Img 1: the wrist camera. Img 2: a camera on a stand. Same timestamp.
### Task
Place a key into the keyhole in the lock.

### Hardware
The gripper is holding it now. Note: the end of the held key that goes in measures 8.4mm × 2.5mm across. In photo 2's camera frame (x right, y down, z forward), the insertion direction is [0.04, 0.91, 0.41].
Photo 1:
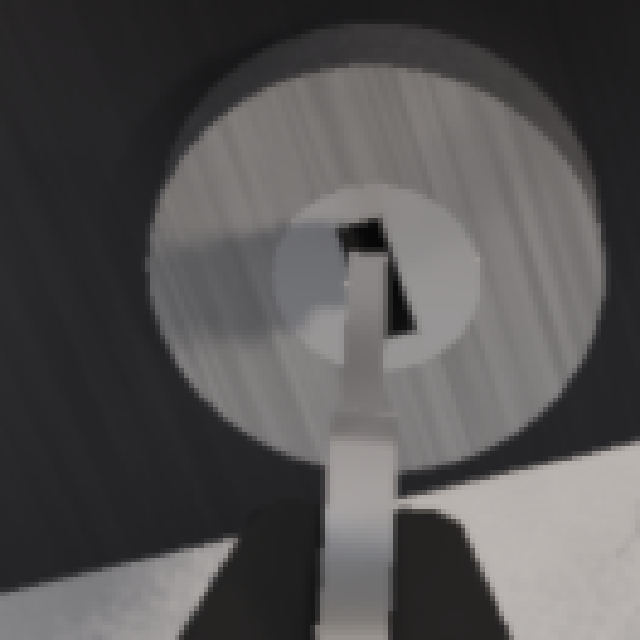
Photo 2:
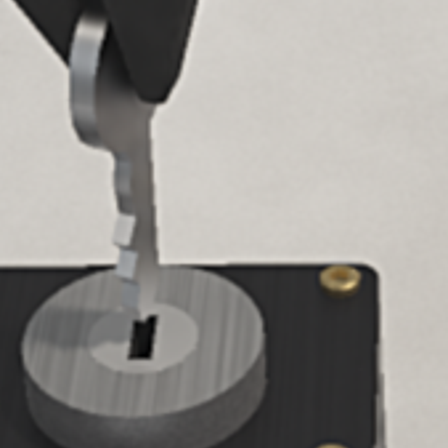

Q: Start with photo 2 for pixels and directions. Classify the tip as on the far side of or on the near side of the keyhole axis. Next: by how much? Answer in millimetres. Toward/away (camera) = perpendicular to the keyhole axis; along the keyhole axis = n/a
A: Far side, 1.0 mm

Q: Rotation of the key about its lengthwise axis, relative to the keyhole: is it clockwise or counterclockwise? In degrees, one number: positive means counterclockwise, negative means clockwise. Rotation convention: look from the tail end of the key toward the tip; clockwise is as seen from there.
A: -20

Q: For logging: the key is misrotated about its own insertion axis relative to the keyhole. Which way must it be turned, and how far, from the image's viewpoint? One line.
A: counterclockwise 20 degrees

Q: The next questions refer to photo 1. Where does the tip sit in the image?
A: (365, 289)

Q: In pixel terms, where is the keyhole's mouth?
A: (377, 279)

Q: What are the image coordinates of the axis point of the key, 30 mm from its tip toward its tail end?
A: (355, 531)

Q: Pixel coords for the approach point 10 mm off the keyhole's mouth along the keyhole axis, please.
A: (372, 351)

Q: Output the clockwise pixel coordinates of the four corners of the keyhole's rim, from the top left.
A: (334, 227), (380, 216), (418, 330), (374, 341)

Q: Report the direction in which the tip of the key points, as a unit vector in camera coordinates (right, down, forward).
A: [-0.03, -0.57, 0.82]

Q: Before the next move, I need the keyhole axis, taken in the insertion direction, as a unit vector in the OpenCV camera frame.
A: [-0.02, -0.57, 0.82]

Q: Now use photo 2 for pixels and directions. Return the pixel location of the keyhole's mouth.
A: (143, 337)

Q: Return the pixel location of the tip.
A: (138, 313)

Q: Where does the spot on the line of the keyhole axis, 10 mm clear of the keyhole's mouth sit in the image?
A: (137, 274)

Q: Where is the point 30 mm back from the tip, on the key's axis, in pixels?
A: (126, 118)

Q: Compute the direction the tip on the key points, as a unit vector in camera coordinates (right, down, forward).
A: [0.03, 0.91, 0.41]

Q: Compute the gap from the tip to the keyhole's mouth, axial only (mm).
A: 3.0 mm

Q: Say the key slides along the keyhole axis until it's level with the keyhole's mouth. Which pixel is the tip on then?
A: (140, 332)

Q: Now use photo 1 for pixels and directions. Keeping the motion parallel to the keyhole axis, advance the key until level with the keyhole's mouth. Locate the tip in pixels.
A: (366, 268)

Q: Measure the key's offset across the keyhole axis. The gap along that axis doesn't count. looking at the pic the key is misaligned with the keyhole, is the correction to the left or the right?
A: to the right

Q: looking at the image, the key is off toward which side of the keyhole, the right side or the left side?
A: the left side
